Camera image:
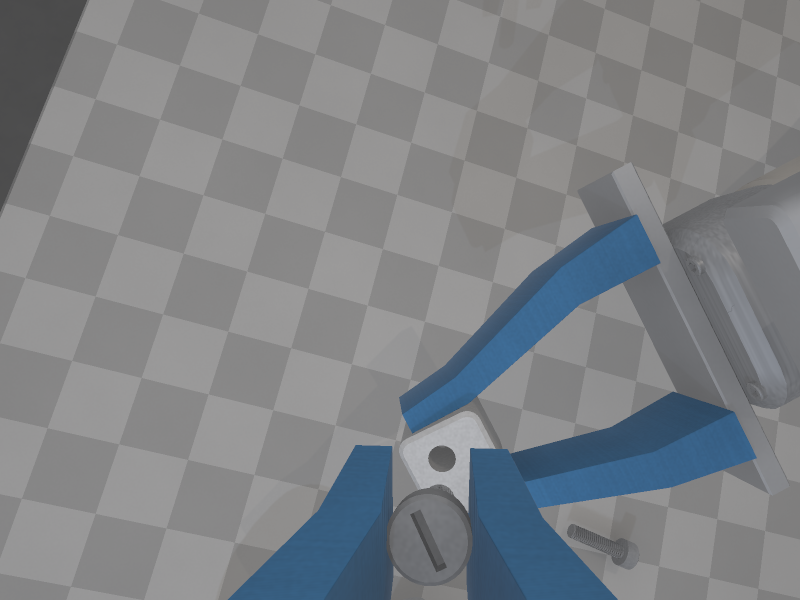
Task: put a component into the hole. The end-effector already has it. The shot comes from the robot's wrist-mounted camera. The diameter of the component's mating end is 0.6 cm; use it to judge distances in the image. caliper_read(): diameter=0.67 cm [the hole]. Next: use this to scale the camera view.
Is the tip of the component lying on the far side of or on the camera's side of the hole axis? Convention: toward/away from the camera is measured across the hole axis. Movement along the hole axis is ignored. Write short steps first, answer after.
Tip at (439, 500), hole at (441, 458)
Gap along the axis ≈ 30.4 mm
Pushed straight in, it lands at (441, 444)
Its miss has a component of 14.8 px towards the camera
Scale that way ≈ 4.01 px/mm
Offset = 14.8 / 4.01 = 3.7 mm
So: Camera's side
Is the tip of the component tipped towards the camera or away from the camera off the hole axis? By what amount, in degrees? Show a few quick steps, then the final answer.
If it were straight, the component would be seen about 25° from end-on
It's seen about 10° from end-on
Its rear end leans 25 - 10 = 15° towards the camera, so its tip points away from the camera
So: Away, 15°
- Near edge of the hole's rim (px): (442, 445)
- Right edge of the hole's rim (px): (455, 459)
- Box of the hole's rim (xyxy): [428, 445, 455, 472]
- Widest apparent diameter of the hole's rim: 28 px
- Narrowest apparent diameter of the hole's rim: 26 px
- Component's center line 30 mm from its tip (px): (428, 539)
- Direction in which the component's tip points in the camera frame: [0.11, 0.17, 0.98]
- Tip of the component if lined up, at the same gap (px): (440, 519)
